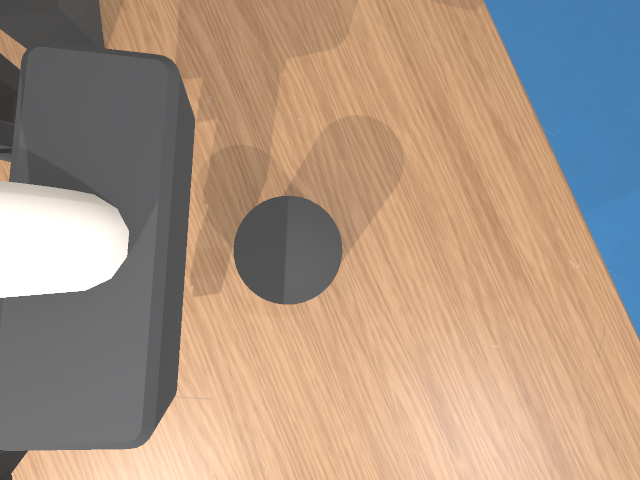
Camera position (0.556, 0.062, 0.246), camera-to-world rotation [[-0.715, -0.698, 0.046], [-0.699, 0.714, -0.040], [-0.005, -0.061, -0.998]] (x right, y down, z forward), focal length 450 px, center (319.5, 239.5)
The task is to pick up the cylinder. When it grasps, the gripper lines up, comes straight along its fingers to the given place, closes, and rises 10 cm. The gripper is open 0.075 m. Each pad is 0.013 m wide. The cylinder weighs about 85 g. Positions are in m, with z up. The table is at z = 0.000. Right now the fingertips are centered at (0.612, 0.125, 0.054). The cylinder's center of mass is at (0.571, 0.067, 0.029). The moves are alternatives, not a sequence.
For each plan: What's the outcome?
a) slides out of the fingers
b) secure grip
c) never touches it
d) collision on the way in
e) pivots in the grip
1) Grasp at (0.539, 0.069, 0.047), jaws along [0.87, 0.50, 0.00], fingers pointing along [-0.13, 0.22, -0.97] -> d
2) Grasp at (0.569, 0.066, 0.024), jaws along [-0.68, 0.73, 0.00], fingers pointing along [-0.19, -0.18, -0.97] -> b
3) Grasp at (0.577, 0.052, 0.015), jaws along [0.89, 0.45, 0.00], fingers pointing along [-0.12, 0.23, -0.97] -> b
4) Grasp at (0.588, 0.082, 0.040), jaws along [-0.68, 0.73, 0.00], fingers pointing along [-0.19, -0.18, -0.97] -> a
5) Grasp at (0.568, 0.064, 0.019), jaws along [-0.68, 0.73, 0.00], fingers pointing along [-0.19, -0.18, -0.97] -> b
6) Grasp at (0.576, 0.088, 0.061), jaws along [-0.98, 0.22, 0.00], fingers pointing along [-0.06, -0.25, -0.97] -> c
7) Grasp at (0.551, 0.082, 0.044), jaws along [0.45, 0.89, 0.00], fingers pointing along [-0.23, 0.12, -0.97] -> a
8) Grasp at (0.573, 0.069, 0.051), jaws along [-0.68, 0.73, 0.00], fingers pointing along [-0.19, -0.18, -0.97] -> b
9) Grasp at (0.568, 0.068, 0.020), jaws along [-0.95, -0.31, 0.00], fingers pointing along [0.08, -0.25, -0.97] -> b
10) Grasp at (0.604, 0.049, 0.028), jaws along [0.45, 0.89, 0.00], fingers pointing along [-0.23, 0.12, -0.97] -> c
